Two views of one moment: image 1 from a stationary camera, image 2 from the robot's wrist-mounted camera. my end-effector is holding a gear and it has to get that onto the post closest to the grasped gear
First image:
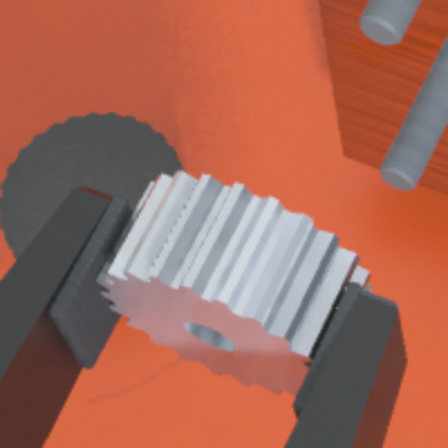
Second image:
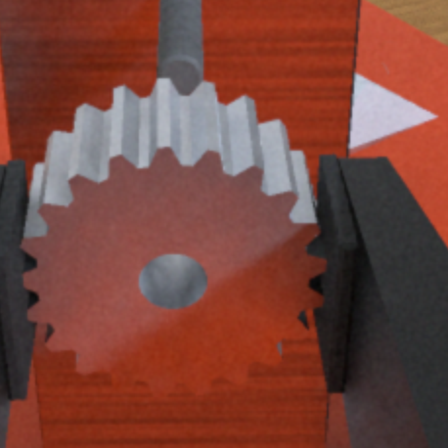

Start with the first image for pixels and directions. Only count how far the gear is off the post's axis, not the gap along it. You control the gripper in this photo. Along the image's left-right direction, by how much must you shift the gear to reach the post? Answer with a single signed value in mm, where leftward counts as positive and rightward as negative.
-1 mm
